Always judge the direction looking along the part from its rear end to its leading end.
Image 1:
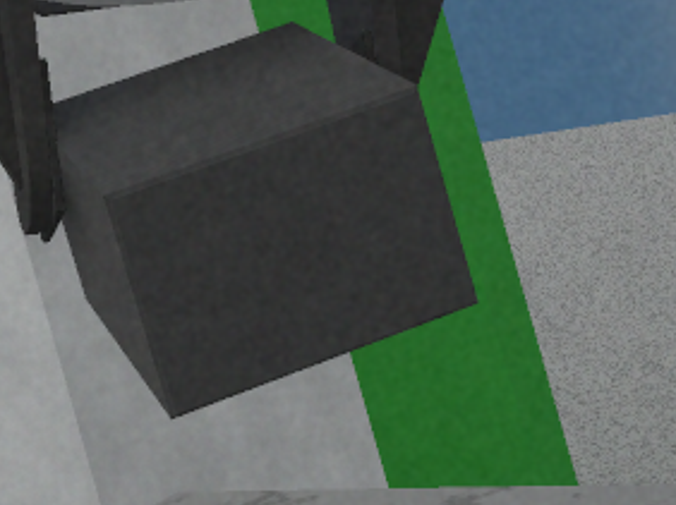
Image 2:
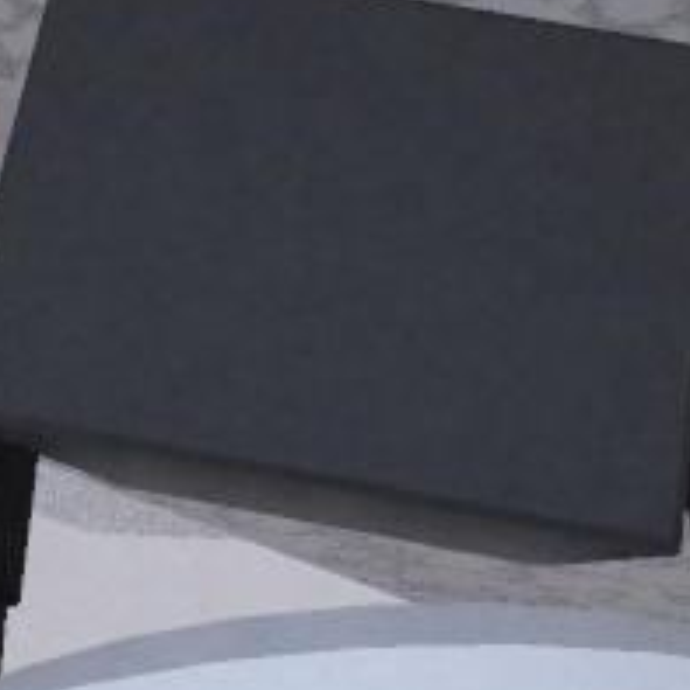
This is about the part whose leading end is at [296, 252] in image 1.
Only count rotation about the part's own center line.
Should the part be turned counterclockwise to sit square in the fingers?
yes
